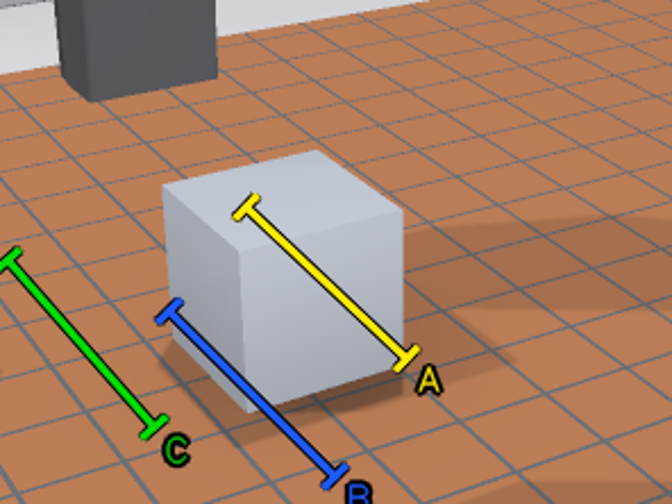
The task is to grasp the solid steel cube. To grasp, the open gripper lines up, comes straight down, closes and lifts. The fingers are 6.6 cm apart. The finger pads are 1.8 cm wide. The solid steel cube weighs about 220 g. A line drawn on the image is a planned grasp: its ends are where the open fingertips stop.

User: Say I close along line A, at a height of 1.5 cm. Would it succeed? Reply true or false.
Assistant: true
